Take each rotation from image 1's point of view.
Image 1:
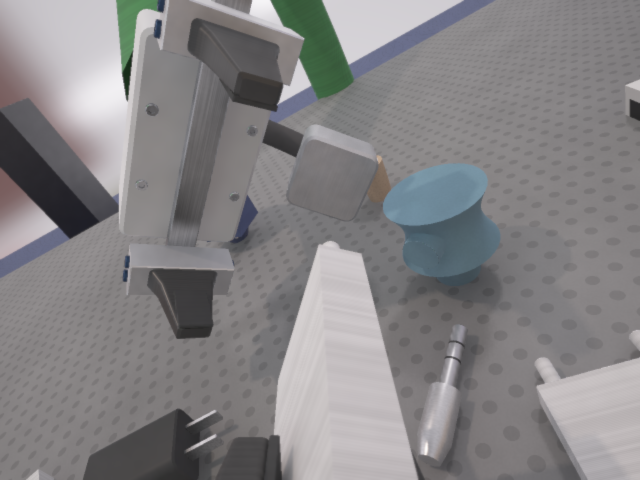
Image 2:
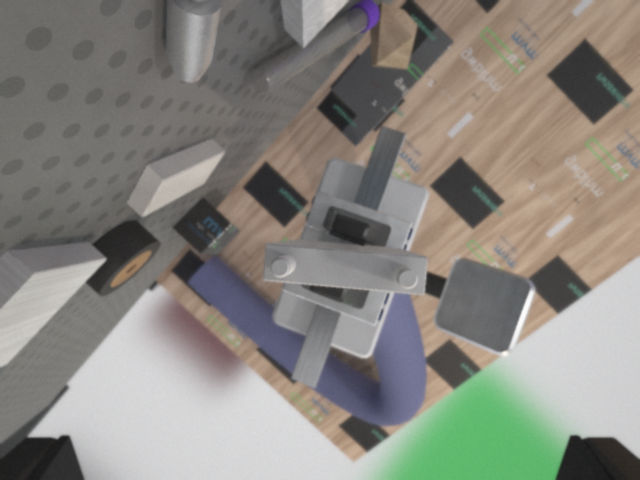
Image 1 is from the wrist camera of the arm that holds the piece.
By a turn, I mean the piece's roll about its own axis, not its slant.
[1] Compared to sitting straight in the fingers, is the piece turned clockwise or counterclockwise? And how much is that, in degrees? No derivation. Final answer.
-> Clockwise, 15.0 degrees
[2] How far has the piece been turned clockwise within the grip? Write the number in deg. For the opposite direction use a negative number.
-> 15.0
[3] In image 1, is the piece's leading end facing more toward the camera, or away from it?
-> Away
